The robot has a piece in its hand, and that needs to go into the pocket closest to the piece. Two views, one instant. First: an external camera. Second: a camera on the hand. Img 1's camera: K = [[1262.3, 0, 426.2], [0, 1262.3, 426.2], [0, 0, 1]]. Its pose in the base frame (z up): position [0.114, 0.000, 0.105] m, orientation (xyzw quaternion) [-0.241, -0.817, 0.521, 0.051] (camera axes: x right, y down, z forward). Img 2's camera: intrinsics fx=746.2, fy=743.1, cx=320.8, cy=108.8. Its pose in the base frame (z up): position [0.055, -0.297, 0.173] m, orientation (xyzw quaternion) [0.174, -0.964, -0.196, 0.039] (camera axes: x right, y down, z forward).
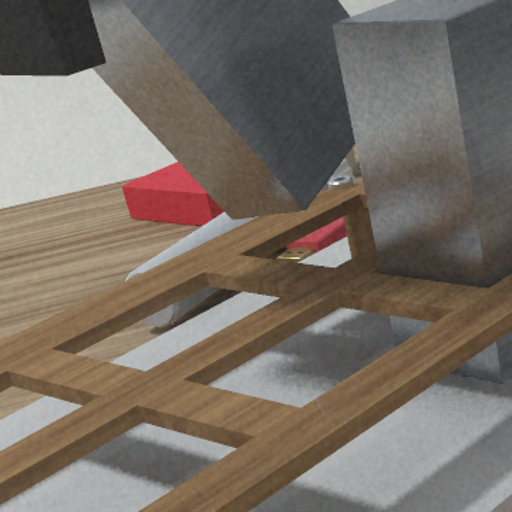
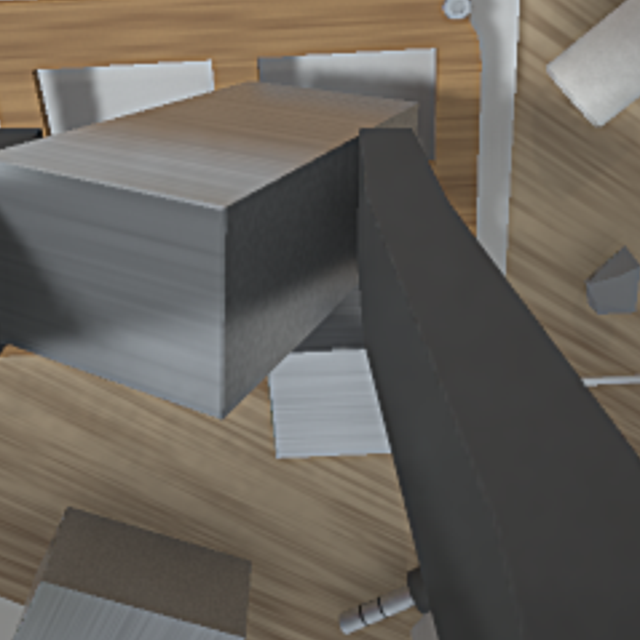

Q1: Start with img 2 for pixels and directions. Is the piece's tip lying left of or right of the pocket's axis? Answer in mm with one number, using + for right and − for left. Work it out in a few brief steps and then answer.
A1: Tip at (327, 154), pocket at (349, 113)
Gap along the axis ≈ 17.7 mm
Pushed straight in, it lands at (326, 117)
Its miss has a component of 23.1 px left
Scale that way ≈ 4.63 px/mm
Offset = 23.1 / 4.63 = 5.0 mm
Answer: -5.0

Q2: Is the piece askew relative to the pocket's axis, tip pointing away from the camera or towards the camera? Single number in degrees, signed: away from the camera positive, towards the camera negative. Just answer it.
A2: 14

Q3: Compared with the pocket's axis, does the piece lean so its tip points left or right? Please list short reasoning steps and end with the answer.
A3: Tip at (327, 154)
50 mm back along its center line: (172, 239)
If it were straight, that would be at (333, 322)
The difference has a component of 156.4 px left
At about 7.46 px/mm, that's 156.4 / 7.46 = 21.0 mm
Its tail end leans asin(21.0 / 50) = 25° that way, so its tip points right
Answer: right

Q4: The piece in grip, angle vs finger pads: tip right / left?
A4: right

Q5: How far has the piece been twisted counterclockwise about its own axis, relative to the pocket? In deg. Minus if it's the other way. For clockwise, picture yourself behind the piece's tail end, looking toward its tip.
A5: -3

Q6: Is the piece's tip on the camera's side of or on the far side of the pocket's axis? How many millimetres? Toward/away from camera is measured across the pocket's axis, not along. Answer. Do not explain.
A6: 0.5 mm to the far side
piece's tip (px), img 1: (316, 152)
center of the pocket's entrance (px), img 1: (347, 228)
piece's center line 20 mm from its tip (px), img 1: (251, 75)
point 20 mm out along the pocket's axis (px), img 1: (328, 133)
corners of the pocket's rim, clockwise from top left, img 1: (238, 254), (359, 194), (454, 202), (334, 267)
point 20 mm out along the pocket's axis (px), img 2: (354, 155)
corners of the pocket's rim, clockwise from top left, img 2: (256, 58), (437, 48), (436, 165), (267, 174)
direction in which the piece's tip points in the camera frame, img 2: [0.43, -0.18, 0.89]
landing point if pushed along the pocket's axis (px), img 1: (334, 236)

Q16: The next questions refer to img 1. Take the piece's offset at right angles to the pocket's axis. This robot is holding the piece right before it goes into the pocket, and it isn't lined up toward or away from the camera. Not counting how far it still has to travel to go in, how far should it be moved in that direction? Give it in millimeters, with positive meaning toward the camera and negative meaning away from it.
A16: -3.9 mm

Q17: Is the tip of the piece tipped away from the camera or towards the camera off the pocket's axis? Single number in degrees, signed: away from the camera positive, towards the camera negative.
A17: 9
